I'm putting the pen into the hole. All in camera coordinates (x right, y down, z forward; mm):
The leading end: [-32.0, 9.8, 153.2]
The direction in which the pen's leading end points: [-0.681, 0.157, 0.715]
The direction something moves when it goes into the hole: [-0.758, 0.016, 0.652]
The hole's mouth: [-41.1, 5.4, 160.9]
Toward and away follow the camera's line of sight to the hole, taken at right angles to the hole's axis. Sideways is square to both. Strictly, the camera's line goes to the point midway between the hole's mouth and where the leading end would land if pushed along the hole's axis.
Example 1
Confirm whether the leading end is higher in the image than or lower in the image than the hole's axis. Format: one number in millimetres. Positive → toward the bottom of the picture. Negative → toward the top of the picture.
+4.6
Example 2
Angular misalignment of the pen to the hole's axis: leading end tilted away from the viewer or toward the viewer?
away
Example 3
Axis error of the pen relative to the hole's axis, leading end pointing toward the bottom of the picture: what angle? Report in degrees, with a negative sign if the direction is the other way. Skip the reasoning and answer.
+8
